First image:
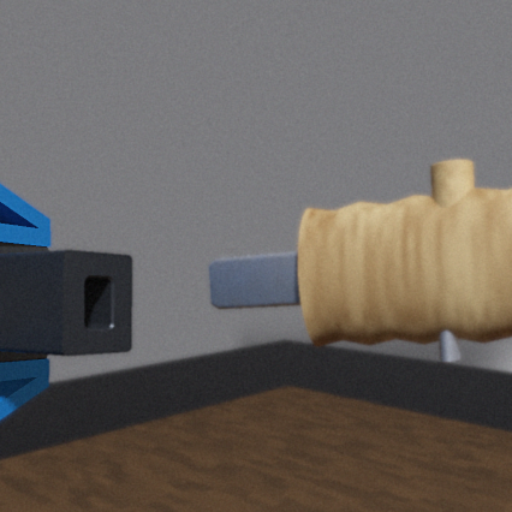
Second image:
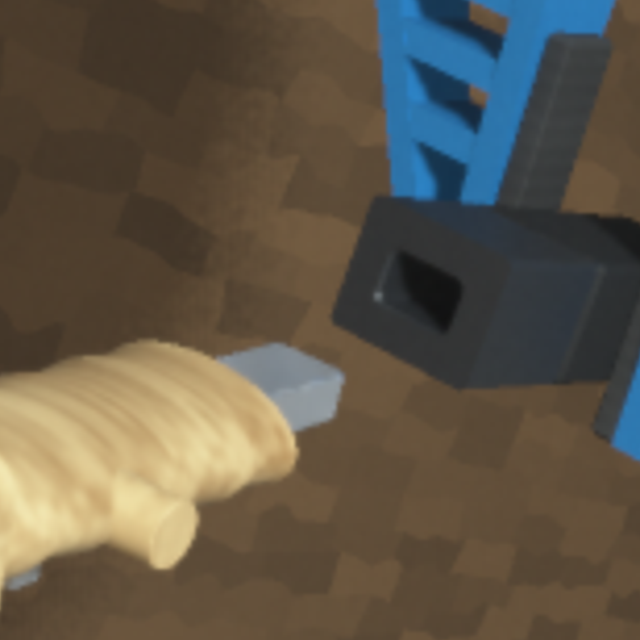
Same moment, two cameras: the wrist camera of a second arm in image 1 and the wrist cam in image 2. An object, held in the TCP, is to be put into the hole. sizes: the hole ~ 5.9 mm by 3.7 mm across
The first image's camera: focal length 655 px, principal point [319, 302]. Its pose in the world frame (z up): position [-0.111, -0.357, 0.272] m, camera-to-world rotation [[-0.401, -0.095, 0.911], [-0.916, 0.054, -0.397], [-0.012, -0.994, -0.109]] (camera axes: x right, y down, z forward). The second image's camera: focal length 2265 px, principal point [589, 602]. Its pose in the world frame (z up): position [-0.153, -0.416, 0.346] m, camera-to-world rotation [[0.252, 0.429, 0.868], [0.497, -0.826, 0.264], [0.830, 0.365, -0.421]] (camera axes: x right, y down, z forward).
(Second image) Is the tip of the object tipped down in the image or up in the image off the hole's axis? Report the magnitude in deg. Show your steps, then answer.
Tip at [309, 379]
20 mm back along its center line: [110, 439]
If it were straight, that would be at [108, 388]
The difference has a component of 52.1 px down in the image
At about 18.28 px/mm, that's 52.1 / 18.28 = 2.9 mm
Its rear end leans asin(2.9 / 20) = 8° that way, so its tip points up in the image
=> 8 degrees up

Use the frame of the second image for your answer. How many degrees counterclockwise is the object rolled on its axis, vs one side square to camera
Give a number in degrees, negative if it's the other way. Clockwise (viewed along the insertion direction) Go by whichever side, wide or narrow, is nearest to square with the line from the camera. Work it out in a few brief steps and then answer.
Across its tip, its midline runs from [304, 399] to [314, 358]
Square to the camera, that would run from [316, 400] to [302, 357]
So it's rolled about 36° clockwise
=> -36

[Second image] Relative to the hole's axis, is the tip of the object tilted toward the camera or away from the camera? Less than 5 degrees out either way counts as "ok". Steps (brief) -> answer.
If it were straight, the object would be seen about 34° from end-on
It's seen about 35° from end-on
Its rear end leans 35 - 34 = 1° away from the camera, so its tip points toward the camera
=> ok
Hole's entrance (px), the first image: [99, 303]
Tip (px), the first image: [217, 284]
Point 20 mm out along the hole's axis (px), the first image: [232, 304]
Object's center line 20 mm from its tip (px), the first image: [388, 272]
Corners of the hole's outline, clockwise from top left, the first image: [86, 277], [112, 278], [112, 328], [85, 329]
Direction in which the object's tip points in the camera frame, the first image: [-0.90, 0.05, 0.43]
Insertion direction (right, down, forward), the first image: [-0.84, -0.01, 0.55]
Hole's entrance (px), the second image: [418, 292]
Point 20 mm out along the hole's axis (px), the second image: [248, 288]
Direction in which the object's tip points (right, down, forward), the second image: [0.45, -0.25, 0.86]
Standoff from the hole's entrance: 13.4 mm
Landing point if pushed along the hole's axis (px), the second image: [418, 374]
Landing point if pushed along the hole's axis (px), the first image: [134, 285]
